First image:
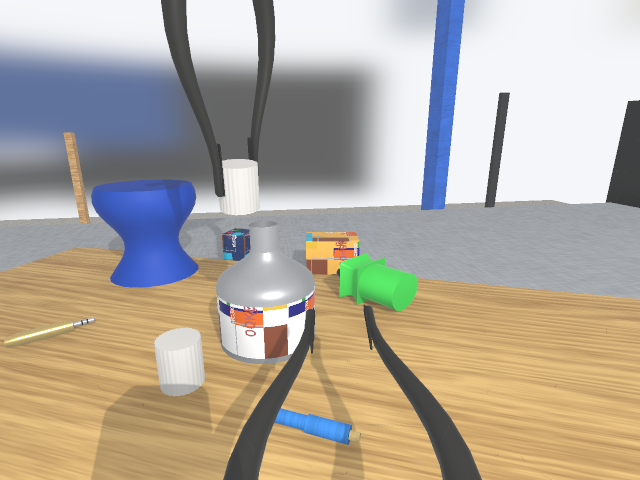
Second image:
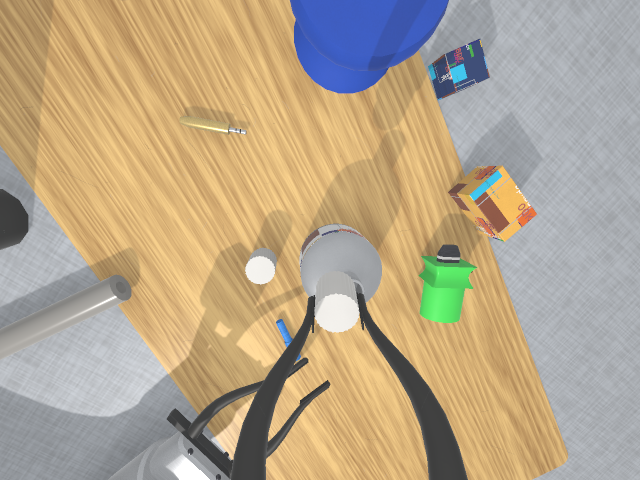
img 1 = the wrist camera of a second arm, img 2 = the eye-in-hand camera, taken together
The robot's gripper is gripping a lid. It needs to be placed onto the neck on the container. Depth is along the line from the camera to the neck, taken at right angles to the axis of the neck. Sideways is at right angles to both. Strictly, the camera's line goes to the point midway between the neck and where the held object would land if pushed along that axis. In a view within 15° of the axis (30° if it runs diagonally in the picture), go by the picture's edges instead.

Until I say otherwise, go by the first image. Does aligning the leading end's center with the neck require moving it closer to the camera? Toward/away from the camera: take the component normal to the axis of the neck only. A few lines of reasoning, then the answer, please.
The first image: leading end at (240, 208), neck at (263, 223)
The second image: leading end at (335, 288), neck at (351, 292)
Let g be the gap along the axis, d the offset away from the first image's camera, and s the offset to the right in the first image
s ≈ -14.8 mm
In the first image it looks 10.7 mm out along the axis: 0.97 g + 0.24 d + 0.01 s = 10.7
In the second image it looks -8.0 mm across the axis (right is positive): 0.89 d + 0.45 s = -8.0
Solving: g = 11.6 mm, d = -1.5 mm
So: no
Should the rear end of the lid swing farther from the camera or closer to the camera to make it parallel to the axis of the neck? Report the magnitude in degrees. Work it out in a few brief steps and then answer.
If it were straight, the lid would be seen about 79° from end-on
It's seen about 70° from end-on
Its rear end leans 79 - 70 = 9° closer to the camera, so its leading end points farther from the camera
So: 9° farther
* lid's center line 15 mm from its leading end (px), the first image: (238, 185)
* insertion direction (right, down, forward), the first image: [0.00, 0.96, 0.28]
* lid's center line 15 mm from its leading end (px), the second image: (336, 300)
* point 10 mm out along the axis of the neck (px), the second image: (353, 298)
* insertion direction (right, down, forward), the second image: [-0.09, -0.22, 0.97]
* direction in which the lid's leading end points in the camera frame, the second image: [0.02, -0.33, 0.94]
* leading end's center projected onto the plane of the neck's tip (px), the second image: (333, 282)
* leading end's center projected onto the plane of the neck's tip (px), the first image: (241, 225)
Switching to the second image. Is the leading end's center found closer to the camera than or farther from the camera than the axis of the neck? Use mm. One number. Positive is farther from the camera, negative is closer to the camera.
-12.1
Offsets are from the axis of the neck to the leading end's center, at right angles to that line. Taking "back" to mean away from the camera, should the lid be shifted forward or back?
back
